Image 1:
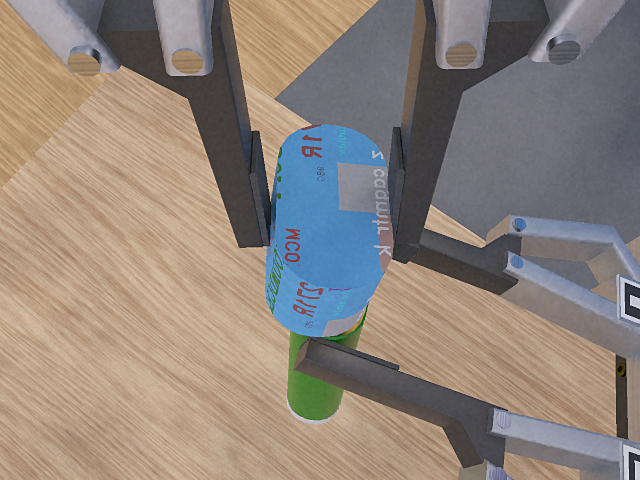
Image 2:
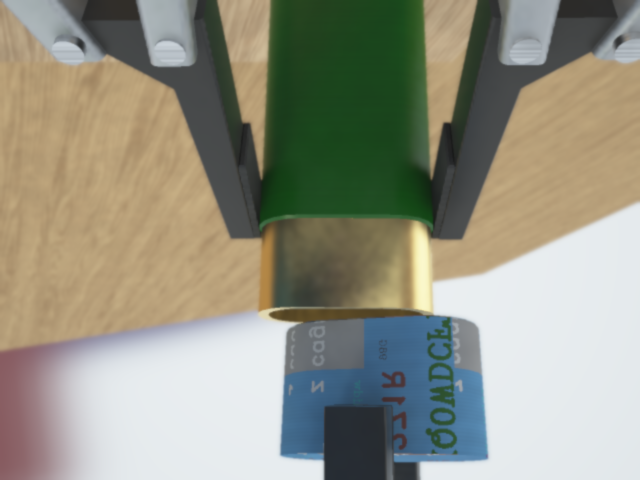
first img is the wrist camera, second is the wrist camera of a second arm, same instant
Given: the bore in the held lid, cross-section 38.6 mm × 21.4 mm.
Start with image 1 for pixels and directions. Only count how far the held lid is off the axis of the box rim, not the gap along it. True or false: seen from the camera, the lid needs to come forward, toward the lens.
False

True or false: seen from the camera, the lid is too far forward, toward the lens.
True

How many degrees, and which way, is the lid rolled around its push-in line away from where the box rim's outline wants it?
14° counterclockwise.

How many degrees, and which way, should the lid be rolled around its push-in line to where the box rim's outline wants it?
14° clockwise.

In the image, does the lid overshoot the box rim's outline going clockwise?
No.

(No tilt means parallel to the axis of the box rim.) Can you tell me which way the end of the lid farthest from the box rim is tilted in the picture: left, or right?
Right

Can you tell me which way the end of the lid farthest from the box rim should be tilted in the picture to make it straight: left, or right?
Left

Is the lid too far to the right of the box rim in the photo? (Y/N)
N

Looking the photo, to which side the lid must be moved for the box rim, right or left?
Right
